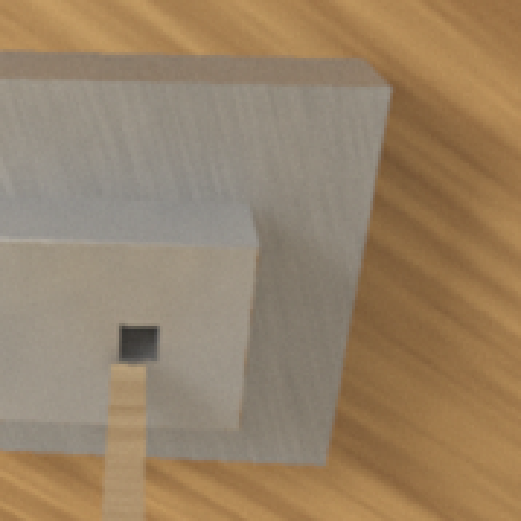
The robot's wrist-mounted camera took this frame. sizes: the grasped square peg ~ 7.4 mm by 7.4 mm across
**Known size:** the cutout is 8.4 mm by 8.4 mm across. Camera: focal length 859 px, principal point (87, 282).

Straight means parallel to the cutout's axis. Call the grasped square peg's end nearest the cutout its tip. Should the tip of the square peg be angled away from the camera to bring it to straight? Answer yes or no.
yes
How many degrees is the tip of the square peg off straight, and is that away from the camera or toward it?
10°, toward the camera
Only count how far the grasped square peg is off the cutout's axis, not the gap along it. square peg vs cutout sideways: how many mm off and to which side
2.2 mm, left
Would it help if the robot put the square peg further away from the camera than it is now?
No
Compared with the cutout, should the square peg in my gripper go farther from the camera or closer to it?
It should go closer to the camera.
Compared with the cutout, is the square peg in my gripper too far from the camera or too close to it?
It's too far from the camera.
